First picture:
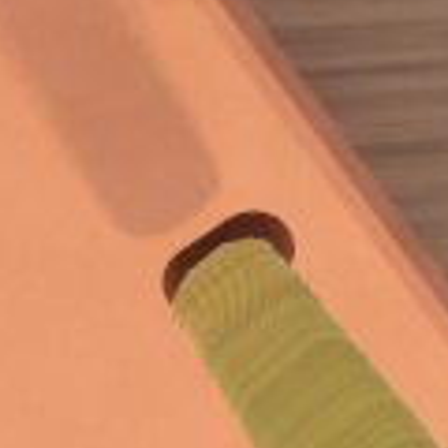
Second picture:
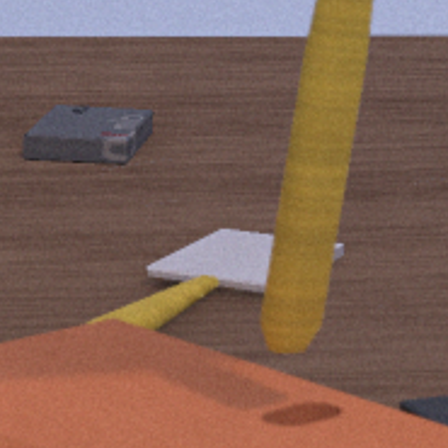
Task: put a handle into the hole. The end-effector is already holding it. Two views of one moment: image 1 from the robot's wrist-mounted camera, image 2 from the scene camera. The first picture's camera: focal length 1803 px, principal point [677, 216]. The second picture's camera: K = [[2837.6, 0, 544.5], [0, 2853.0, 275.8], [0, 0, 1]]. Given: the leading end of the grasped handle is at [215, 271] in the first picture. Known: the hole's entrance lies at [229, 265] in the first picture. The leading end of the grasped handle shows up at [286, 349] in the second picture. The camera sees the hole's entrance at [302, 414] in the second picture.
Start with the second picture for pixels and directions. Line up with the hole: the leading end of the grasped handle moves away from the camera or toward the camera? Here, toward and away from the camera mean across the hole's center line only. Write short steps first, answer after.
The second picture: leading end at [286, 349], hole at [302, 414]
The first picture: leading end at [215, 271], hole at [229, 265]
Let g be the gap along the axis, d the offset away from the second picture's camera, and s the offset to the right in the second picture
s ≈ -2.5 mm
In the second picture it looks 9.2 mm out along the axis: 0.95 g + 0.3 d = 9.2
In the first picture it looks 0.2 mm out along the axis: 0.39 g - 0.85 d + 0.35 s = 0.2
Solving: g = 8.8 mm, d = 2.8 mm
=> Toward
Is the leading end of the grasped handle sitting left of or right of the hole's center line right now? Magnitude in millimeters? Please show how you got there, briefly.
Leading end at [286, 349], hole at [302, 414]
Gap along the axis ≈ 8.8 mm
Pushed straight in, it lands at [284, 408]
Its miss has a component of 17.4 px left
Scale that way ≈ 6.94 px/mm
Offset = 17.4 / 6.94 = 2.5 mm
=> 2.5 mm left
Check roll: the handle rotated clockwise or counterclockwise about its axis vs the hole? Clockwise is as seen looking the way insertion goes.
Counterclockwise
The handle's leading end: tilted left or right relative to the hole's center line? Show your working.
Leading end at [286, 349]
30 mm back along its center line: [320, 145]
If it were straight, that would be at [291, 145]
The difference has a component of 29.4 px right
At about 7.07 px/mm, that's 29.4 / 7.07 = 4.2 mm
Its tail end leans asin(4.2 / 30) = 8° that way, so its leading end points left
=> Left
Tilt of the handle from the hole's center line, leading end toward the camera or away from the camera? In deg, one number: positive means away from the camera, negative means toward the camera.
-3
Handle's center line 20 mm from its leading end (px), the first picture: [276, 355]
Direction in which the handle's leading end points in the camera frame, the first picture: [-0.46, -0.31, 0.83]
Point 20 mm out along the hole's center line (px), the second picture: [305, 279]
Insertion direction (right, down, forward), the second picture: [-0.05, 0.97, 0.25]
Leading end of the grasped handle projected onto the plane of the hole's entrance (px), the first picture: [206, 235]
